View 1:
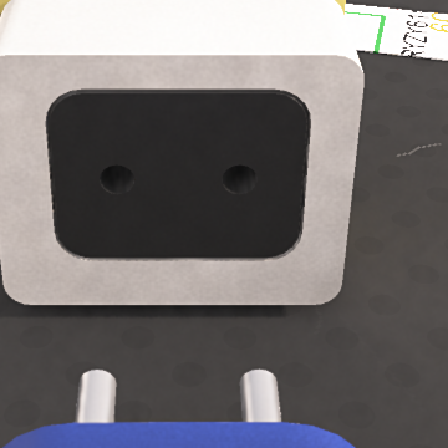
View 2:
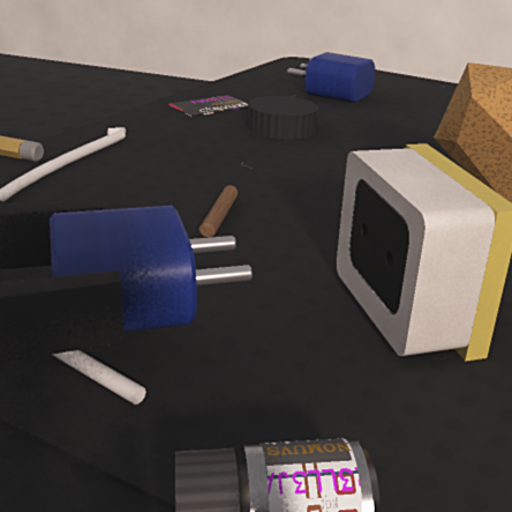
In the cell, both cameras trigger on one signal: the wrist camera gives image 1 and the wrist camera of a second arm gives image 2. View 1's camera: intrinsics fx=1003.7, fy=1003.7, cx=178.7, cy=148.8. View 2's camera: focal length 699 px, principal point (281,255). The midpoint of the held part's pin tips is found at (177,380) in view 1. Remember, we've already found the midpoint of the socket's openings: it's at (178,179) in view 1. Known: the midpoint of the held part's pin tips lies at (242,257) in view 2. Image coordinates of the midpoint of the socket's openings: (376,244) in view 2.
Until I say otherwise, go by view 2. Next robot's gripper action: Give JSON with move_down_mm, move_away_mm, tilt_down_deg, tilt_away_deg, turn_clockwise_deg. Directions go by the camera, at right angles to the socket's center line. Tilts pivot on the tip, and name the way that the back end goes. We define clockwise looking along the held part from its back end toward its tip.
{"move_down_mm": 0.0, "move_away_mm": 0.0, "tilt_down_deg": 0, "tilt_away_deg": 0, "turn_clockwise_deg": 0}
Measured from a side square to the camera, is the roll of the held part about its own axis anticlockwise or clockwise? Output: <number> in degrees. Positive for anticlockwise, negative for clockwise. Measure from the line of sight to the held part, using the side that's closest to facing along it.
-28.7
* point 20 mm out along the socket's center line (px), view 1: (178,259)
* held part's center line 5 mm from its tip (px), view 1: (178,411)
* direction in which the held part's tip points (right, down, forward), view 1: [0.00, -0.53, 0.85]
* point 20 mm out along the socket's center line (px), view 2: (315,250)
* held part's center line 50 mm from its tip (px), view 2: (65,273)
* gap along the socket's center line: 43 mm
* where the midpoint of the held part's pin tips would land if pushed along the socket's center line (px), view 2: (376,244)
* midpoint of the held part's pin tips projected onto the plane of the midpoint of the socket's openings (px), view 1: (178,180)
